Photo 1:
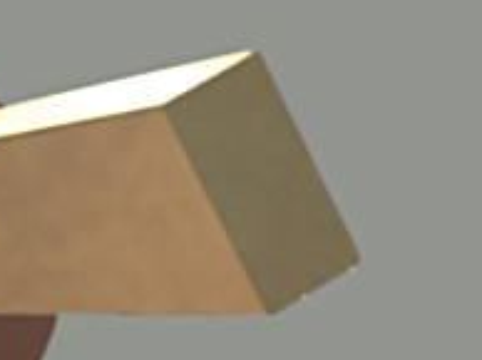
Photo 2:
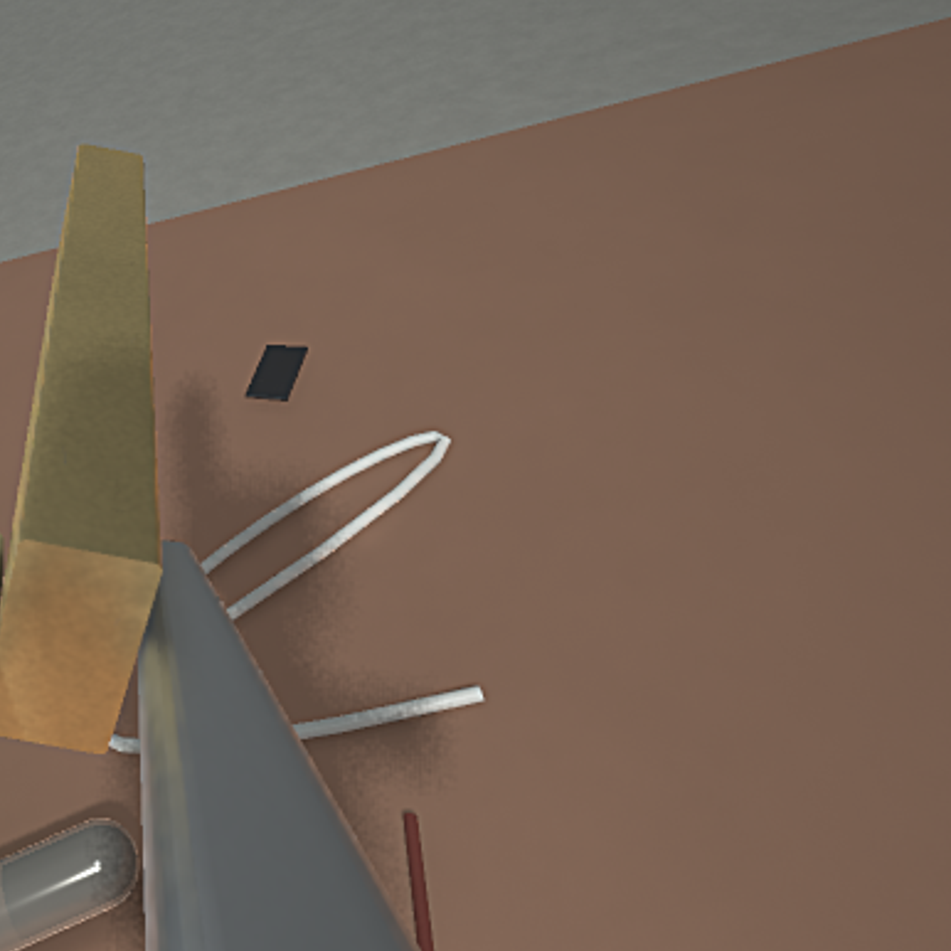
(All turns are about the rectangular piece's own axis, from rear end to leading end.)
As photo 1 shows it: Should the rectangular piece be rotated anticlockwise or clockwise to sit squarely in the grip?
Clockwise
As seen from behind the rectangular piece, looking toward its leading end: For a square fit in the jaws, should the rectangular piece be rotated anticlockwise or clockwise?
Anticlockwise
